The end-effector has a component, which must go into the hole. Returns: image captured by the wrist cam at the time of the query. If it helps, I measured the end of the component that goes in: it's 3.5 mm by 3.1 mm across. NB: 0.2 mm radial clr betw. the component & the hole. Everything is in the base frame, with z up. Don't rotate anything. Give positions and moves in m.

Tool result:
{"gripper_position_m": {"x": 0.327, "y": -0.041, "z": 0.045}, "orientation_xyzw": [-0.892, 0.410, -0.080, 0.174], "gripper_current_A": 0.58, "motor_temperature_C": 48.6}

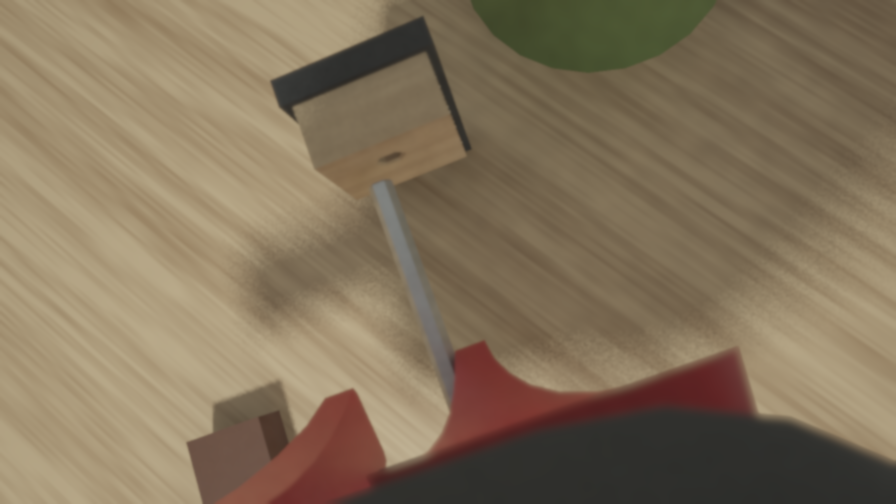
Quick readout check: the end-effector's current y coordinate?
-0.041
